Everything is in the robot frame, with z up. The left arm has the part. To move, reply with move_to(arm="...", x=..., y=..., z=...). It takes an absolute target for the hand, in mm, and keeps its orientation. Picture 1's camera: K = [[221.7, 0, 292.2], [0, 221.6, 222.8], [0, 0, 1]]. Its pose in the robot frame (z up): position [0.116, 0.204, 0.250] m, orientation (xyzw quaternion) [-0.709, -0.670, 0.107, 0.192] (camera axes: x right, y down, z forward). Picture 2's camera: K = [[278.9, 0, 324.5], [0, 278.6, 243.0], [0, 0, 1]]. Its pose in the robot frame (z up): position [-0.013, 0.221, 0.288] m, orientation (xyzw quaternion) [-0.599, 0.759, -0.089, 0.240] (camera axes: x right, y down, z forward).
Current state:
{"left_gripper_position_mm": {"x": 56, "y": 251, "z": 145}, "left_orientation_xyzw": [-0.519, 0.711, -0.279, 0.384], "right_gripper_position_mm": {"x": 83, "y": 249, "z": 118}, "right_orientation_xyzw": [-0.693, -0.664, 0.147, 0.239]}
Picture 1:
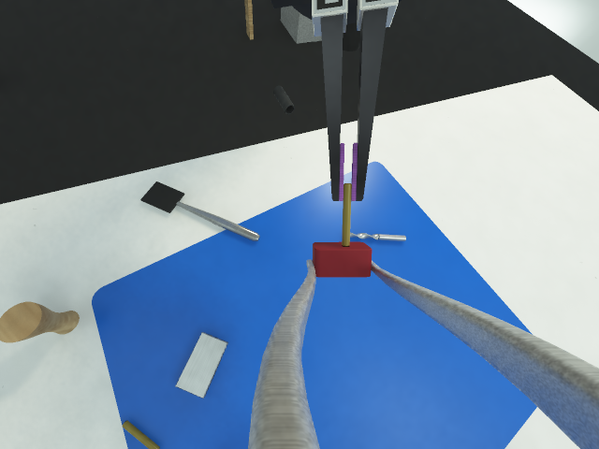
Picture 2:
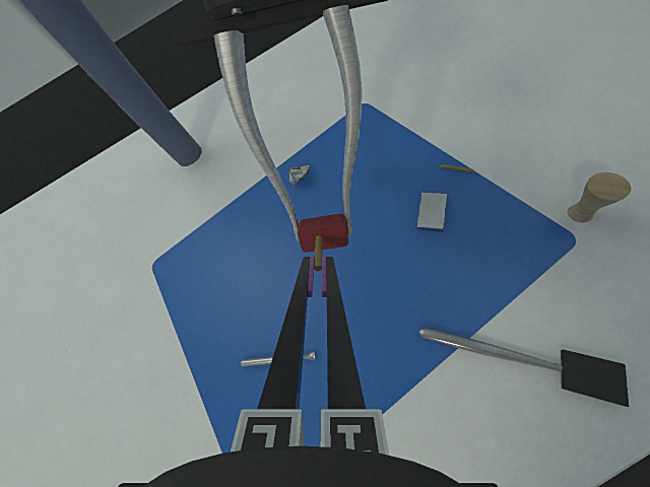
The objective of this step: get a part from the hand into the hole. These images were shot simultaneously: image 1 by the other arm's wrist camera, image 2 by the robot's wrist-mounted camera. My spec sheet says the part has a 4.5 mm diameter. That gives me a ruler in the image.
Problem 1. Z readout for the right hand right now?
118

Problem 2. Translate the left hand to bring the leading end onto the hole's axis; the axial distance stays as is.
move_to(arm="left", x=56, y=251, z=145)

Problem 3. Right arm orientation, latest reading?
[-0.693, -0.664, 0.147, 0.239]
